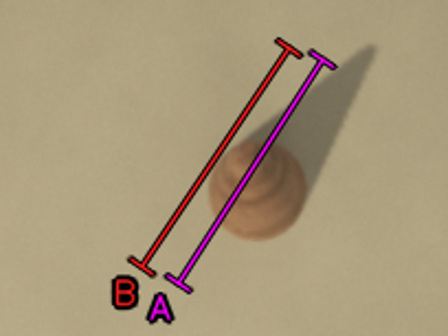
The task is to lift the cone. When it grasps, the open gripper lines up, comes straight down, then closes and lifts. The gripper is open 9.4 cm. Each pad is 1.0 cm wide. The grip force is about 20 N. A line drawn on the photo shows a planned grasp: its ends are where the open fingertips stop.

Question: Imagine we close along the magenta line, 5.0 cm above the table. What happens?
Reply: It's held firmly, and lifts cleanly.
